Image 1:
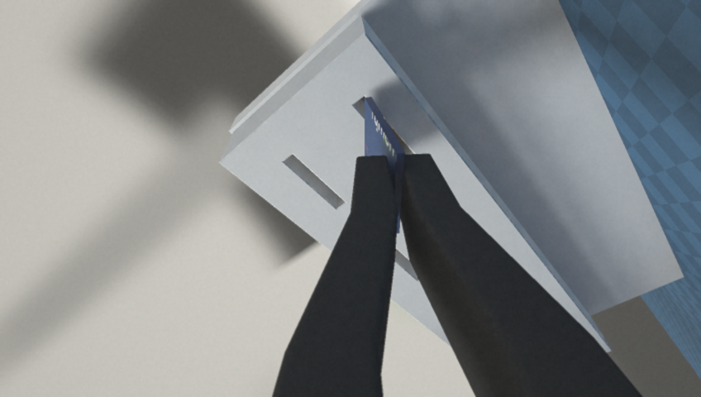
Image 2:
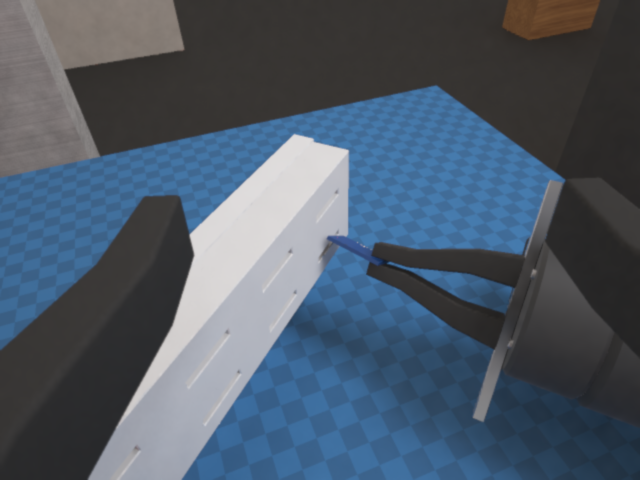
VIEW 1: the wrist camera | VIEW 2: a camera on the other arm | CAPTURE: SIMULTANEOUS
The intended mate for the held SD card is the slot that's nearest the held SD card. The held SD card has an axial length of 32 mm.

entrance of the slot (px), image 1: [385, 131]
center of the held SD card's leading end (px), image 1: [367, 134]
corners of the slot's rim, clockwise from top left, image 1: [353, 105], [364, 96], [414, 155], [404, 162]
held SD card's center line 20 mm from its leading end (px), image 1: [384, 170]
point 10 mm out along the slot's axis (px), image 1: [389, 147]
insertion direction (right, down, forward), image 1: [-0.03, -0.60, 0.80]
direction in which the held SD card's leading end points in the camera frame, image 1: [-0.19, -0.60, 0.78]
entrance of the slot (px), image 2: [329, 245]
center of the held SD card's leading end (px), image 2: [334, 236]
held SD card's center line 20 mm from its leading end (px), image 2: [365, 252]
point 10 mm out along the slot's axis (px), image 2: [345, 250]
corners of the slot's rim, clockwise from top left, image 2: [338, 229], [338, 234], [318, 262], [318, 257]
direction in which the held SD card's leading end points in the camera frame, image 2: [-0.83, -0.43, 0.34]
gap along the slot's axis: 1.9 mm
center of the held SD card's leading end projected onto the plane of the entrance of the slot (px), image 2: [331, 236]
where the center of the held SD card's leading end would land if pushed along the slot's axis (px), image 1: [367, 131]

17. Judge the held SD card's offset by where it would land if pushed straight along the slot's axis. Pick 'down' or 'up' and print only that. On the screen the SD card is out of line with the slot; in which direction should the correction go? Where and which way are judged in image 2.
down

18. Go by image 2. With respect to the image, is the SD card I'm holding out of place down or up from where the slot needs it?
up

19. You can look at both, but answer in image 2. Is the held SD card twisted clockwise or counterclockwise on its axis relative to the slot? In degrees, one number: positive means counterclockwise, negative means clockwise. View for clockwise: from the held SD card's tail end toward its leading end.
-39

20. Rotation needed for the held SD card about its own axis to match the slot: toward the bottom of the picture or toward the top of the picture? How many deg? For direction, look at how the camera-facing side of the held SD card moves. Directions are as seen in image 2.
39 deg down

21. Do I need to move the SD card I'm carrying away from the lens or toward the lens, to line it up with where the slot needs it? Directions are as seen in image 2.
I need to move it away from the lens.

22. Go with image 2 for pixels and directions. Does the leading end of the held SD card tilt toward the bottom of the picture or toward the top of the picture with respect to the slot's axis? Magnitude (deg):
9 deg up

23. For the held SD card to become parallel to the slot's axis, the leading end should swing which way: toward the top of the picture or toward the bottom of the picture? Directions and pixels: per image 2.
down

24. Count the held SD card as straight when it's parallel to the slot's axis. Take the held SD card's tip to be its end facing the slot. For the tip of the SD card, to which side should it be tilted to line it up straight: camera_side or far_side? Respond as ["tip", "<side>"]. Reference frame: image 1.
["tip", "far_side"]

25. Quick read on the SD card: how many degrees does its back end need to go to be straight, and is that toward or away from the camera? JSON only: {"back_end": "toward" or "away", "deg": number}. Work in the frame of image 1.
{"back_end": "toward", "deg": 2}
